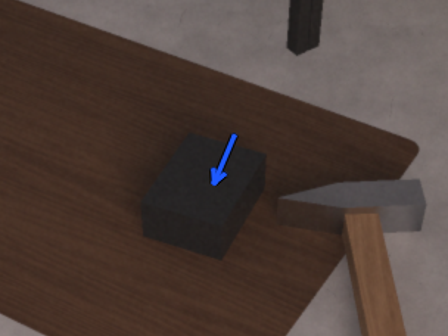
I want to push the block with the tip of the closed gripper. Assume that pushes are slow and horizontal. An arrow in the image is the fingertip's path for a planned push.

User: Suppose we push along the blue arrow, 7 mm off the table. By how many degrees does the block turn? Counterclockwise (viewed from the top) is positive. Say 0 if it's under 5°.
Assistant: 0
